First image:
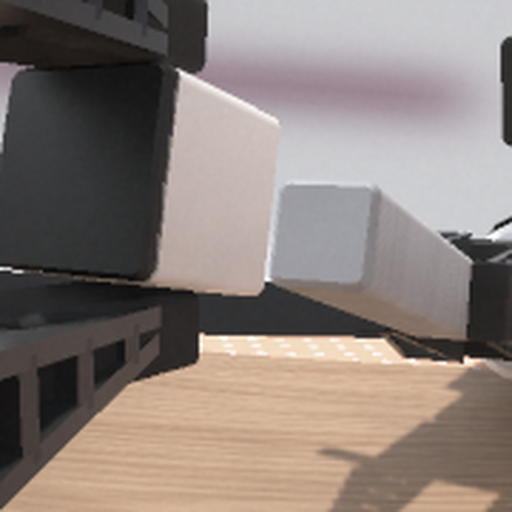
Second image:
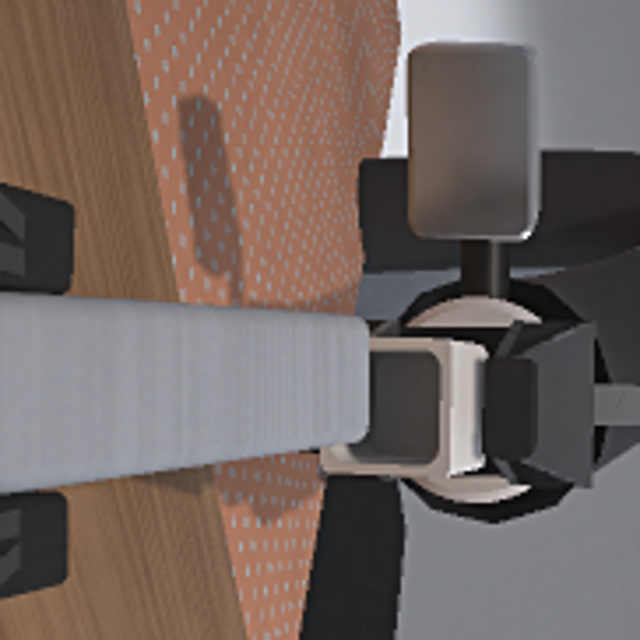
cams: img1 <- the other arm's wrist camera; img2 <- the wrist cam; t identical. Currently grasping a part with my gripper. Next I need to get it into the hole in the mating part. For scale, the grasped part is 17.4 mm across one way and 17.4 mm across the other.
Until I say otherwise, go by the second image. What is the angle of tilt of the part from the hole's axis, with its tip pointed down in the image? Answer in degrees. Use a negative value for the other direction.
-1
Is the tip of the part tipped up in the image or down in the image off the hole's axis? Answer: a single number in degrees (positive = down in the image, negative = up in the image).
-1
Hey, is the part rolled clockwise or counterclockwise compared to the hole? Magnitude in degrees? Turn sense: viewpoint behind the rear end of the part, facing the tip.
0 deg
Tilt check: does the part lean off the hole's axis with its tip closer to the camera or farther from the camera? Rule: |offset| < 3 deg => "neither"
Closer
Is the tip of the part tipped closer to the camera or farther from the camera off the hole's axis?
Closer
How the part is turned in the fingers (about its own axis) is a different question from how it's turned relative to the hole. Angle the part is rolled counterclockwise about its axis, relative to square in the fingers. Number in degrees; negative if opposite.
0
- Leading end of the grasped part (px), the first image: (321, 232)
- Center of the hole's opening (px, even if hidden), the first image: (194, 202)
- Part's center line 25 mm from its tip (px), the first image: (373, 261)
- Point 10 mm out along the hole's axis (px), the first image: (233, 213)
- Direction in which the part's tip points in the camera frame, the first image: [-0.29, -0.24, -0.93]
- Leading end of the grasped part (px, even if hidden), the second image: (315, 378)
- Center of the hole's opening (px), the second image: (384, 406)
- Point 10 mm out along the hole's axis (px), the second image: (364, 407)
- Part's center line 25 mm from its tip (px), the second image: (219, 381)
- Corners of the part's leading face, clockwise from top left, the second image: (269, 324), (364, 323), (364, 434), (268, 430)
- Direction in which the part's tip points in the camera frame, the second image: [0.46, -0.05, 0.88]
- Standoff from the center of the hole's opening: 29.9 mm
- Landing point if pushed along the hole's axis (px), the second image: (385, 380)
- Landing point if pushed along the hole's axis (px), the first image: (223, 203)
